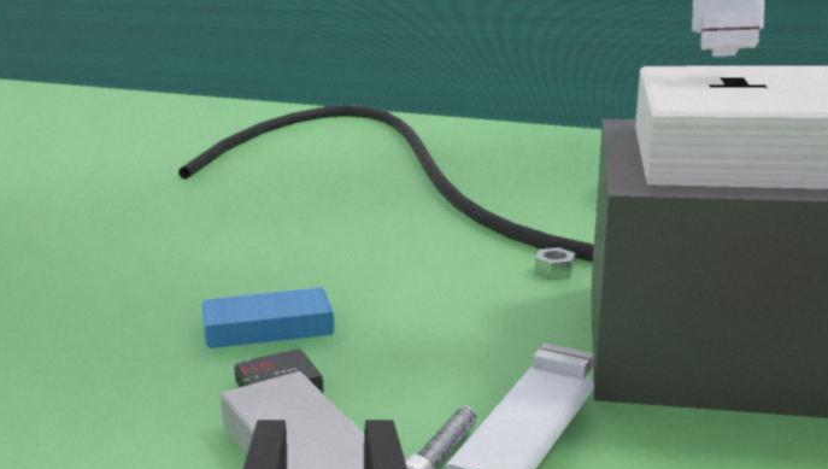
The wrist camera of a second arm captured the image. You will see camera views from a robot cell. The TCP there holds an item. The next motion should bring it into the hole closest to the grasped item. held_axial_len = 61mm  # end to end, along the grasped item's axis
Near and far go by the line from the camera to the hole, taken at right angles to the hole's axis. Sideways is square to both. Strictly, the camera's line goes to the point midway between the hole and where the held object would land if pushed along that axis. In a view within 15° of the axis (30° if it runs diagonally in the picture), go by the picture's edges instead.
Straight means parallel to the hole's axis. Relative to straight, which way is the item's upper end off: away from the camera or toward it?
Its upper end is off away from the camera.
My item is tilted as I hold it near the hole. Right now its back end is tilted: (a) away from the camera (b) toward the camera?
a
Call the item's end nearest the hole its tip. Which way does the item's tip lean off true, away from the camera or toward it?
Toward
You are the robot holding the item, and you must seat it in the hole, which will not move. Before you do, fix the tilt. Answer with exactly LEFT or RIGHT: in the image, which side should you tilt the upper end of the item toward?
RIGHT
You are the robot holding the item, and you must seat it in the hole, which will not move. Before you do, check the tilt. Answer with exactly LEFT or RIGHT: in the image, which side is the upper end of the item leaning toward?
LEFT
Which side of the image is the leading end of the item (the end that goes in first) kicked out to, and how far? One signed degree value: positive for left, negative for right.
-4.5°
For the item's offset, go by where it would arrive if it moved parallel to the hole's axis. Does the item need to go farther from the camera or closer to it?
Closer to the camera, by 3.5 mm.
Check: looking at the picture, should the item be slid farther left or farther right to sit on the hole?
Farther right
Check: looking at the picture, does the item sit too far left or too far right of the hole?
Too far left
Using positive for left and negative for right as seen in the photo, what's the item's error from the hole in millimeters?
+3.2 mm
